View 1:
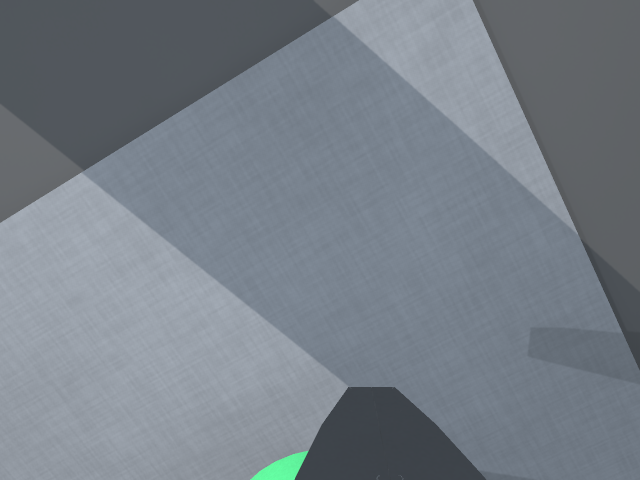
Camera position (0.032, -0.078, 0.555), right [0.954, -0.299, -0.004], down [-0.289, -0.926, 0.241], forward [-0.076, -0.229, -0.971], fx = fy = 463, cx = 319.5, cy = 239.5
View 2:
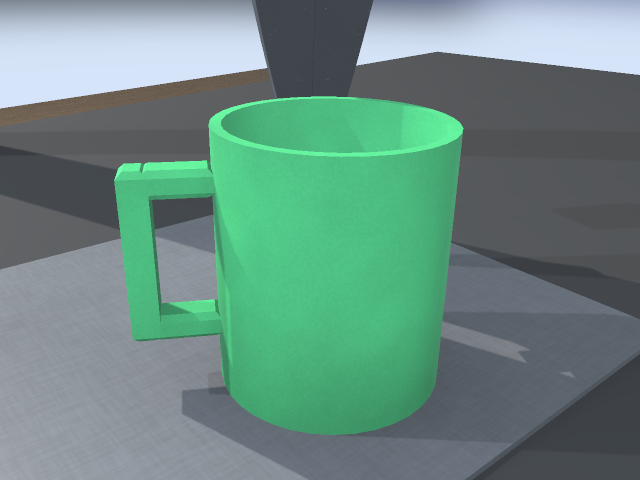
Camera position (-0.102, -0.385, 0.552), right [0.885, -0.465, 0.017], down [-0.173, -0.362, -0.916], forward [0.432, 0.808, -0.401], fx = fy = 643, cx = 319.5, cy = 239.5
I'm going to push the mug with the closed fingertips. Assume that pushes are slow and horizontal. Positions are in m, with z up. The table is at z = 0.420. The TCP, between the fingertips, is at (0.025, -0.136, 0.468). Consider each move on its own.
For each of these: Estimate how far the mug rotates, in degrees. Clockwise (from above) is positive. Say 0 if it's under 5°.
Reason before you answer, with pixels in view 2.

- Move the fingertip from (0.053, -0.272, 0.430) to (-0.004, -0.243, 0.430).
Center of mass: (313, 270)
Path: (576, 379) to (377, 377)
Looking along the push, its line passes 0.021 m left of the center of mass.
Pushing on the left turns it clockwise.
Answer: 28

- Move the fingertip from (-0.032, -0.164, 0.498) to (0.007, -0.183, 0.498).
Center of mass: (313, 270)
Path: (204, 120) to (324, 121)
Looking along the push, its line passes 0.037 m left of the center of mass.
Pushing on the left turns it clockwise.
Answer: 16

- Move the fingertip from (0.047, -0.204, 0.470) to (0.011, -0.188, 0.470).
Center of mass: (313, 270)
Path: (443, 197) to (338, 197)
Looking along the push, its line passes 0.035 m right of the center of mass.
Pushing on the right turns it counterclockwise.
Answer: -32

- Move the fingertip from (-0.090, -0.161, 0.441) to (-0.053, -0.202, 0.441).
Center of mass: (313, 270)
Path: (54, 291) to (190, 320)
Looking along the push, its line passes 0.020 m right of the center of mass.
Pushing on the right turns it counterclockwise.
Answer: -14
